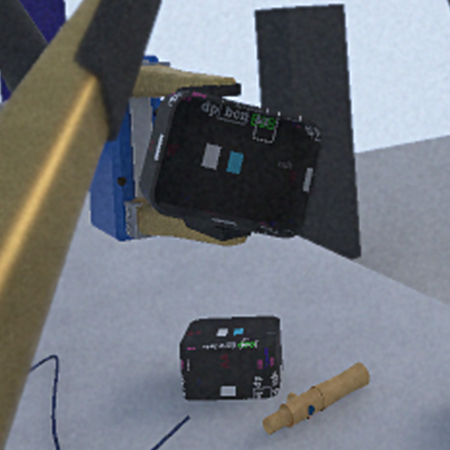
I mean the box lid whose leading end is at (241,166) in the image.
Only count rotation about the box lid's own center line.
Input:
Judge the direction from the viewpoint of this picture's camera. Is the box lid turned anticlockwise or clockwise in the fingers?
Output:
clockwise
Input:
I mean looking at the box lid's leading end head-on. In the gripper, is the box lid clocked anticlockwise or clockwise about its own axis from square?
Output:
clockwise
